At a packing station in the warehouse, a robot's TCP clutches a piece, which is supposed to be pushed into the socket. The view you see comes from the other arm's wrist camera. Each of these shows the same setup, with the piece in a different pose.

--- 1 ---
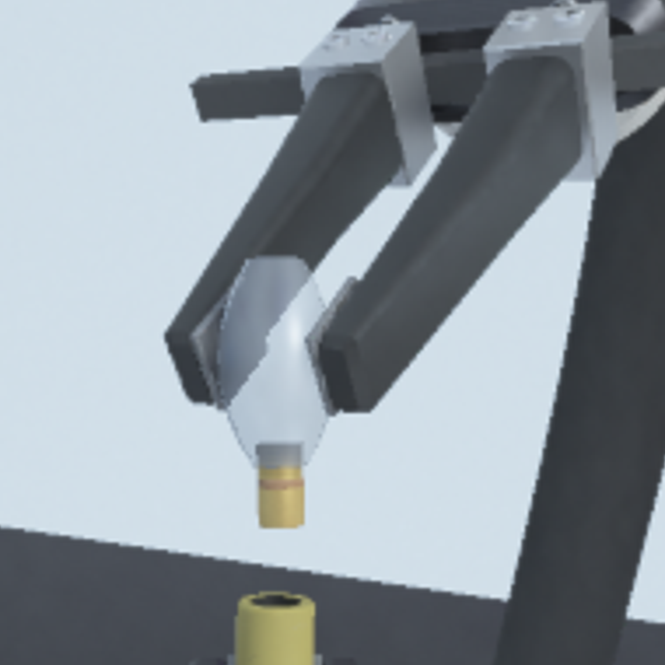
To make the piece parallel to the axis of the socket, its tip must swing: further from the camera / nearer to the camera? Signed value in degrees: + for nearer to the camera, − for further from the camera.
-2

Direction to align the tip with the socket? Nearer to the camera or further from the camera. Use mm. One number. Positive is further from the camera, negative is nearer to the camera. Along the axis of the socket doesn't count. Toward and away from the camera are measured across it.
-1.3

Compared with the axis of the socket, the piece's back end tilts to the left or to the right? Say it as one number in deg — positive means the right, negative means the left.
-2

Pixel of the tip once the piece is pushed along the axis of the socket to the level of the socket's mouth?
x=280, y=599

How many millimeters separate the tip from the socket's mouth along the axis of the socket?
10.4 mm

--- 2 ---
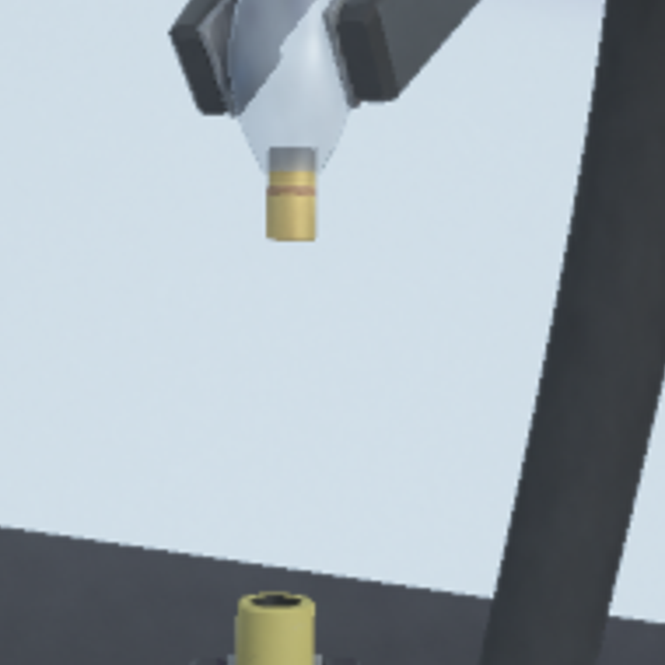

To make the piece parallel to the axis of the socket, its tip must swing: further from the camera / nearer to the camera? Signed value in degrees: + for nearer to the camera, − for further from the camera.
2

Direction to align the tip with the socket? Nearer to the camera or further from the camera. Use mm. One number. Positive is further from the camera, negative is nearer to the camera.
3.2

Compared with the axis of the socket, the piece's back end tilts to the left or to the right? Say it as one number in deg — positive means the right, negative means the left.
0

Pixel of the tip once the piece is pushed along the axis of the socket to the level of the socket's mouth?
x=285, y=606

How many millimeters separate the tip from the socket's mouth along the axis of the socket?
48.7 mm

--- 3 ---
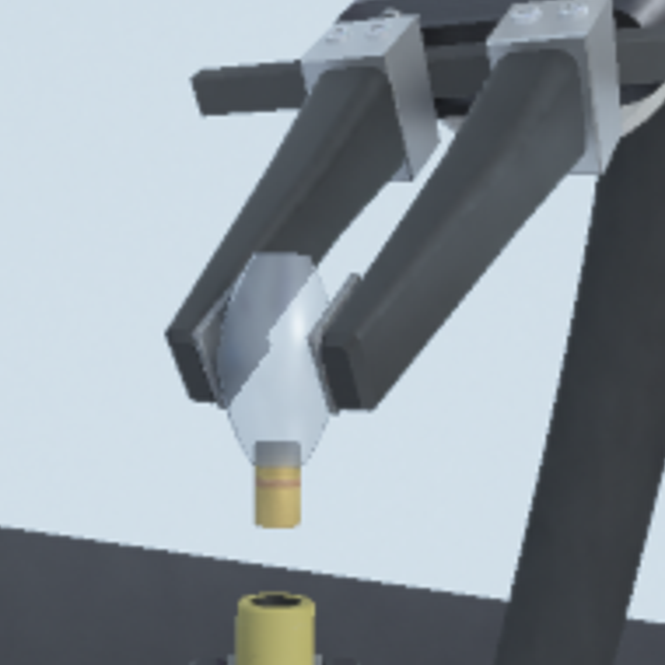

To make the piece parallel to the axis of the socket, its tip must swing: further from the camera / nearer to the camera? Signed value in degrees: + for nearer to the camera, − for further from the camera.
0

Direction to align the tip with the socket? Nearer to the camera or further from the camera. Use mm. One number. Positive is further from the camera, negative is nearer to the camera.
0.0

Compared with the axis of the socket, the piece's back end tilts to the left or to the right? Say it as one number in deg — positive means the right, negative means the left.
0

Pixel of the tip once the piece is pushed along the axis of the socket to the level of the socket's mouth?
x=275, y=601

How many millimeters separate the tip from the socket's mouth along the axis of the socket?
10.7 mm

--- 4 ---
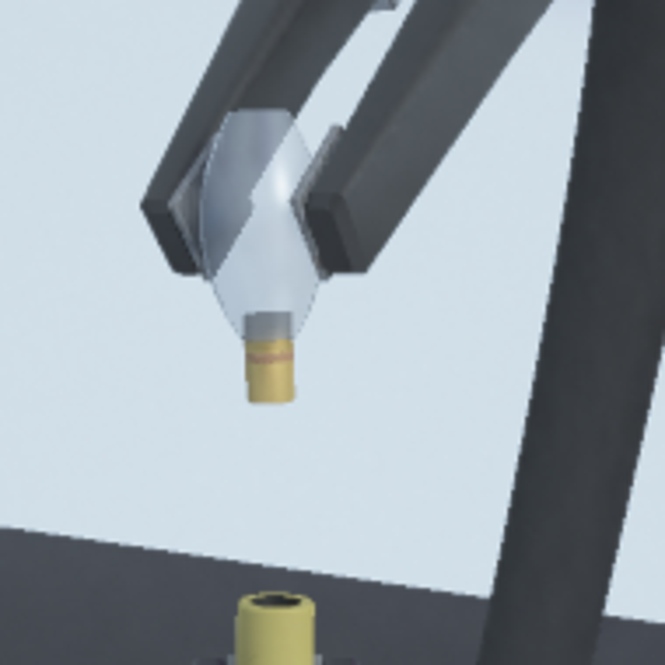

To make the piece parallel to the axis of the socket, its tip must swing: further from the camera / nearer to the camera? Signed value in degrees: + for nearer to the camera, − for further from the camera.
6

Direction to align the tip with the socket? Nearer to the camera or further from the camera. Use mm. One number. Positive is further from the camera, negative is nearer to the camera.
3.6

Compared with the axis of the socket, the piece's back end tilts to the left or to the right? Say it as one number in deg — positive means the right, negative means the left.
-3

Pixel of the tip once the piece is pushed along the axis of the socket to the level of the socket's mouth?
x=268, y=607

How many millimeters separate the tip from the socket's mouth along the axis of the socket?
27.9 mm

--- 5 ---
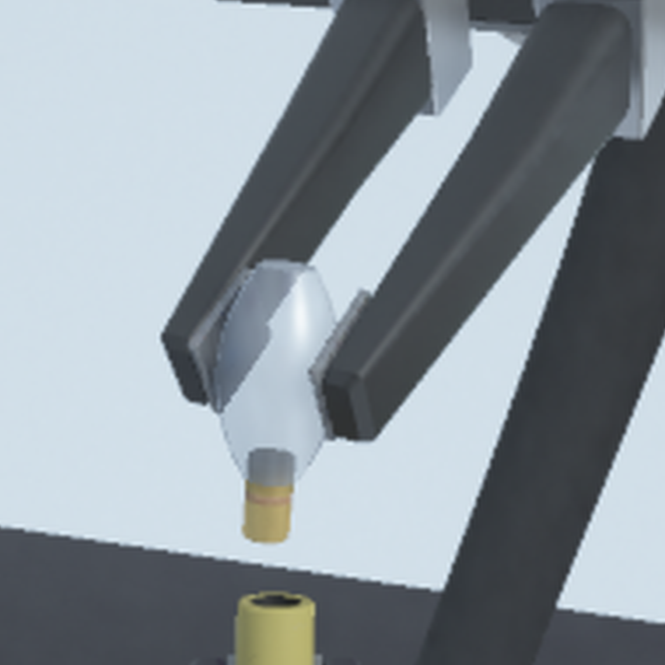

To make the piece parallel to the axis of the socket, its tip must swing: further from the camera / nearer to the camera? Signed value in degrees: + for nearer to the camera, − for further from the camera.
12

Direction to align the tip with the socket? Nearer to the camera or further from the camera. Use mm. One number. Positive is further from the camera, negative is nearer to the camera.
2.5

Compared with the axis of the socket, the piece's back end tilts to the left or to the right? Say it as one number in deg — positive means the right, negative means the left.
4

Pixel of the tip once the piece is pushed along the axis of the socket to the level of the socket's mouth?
x=264, y=605

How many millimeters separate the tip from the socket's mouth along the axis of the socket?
9.7 mm

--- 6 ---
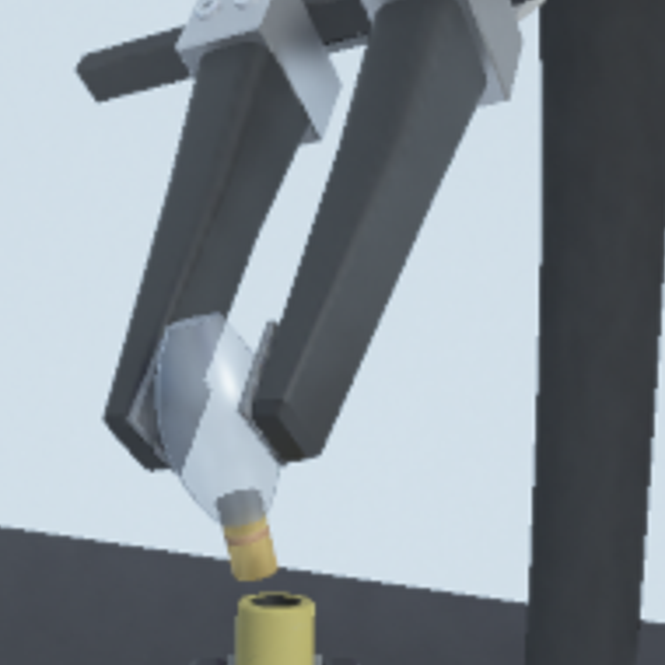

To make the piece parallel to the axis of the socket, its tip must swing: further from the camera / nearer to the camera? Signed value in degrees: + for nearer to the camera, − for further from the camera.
9

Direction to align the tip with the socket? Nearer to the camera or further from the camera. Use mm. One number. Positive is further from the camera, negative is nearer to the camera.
-3.4

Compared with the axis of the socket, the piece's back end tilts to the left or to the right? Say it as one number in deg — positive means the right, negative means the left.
-14

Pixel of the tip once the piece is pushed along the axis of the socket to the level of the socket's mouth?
x=256, y=595

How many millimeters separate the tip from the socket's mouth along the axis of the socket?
3.3 mm

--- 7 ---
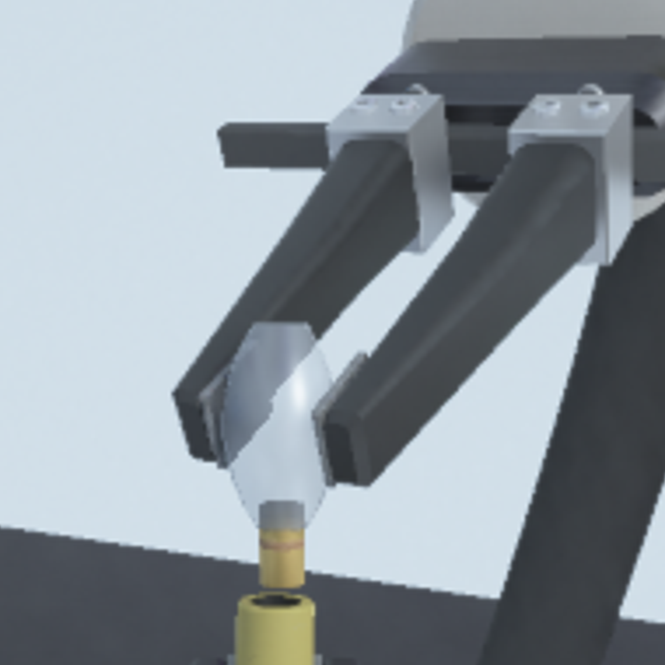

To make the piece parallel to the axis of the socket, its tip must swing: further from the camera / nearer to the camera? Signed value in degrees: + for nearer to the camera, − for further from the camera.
2

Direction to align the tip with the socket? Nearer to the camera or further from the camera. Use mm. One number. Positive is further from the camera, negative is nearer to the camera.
-4.0

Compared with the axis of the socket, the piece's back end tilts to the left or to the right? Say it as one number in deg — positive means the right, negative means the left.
-1

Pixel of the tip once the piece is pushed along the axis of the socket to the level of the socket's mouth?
x=282, y=594

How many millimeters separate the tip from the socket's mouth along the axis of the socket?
1.7 mm

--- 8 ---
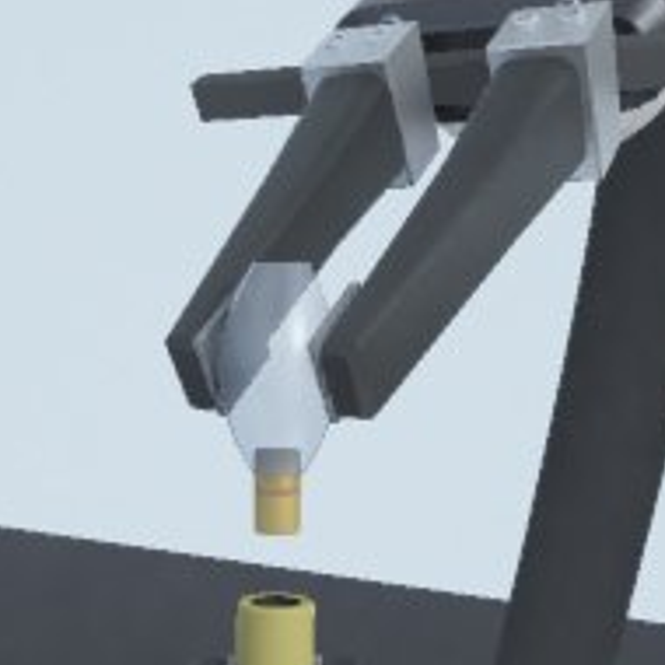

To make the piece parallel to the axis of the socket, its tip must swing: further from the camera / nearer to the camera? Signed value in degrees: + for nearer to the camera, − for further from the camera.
0

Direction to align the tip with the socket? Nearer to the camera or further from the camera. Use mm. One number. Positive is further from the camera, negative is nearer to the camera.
0.0

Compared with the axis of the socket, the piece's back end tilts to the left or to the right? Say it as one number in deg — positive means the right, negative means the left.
0

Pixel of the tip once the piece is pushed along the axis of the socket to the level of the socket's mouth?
x=275, y=601

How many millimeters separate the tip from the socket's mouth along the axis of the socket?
9.7 mm
